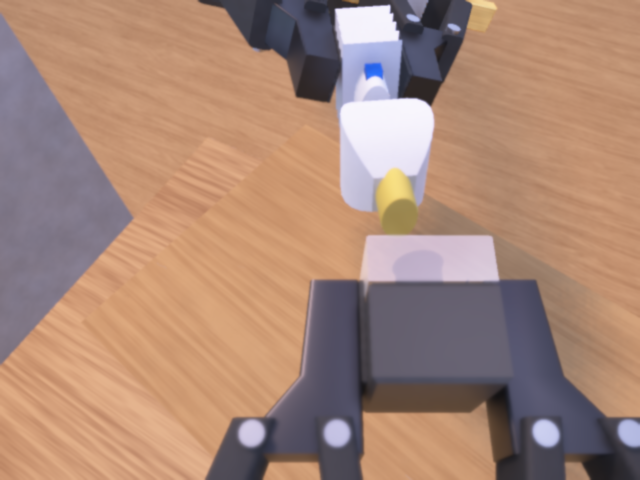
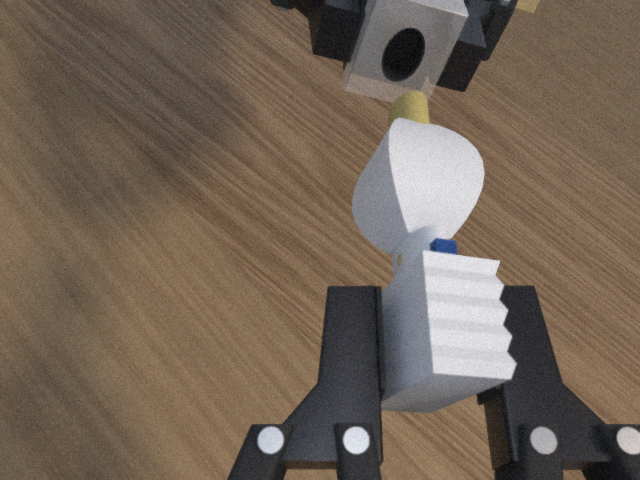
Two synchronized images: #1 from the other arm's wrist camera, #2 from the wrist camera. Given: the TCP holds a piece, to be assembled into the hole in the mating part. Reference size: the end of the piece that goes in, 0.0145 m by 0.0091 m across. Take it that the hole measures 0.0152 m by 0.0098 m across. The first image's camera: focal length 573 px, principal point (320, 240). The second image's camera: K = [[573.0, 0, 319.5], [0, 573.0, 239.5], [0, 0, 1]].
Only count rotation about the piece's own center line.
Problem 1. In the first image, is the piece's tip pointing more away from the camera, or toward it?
toward
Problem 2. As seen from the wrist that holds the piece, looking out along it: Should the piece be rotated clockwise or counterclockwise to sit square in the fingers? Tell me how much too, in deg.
17° counterclockwise
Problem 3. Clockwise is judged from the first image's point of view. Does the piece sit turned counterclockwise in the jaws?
yes
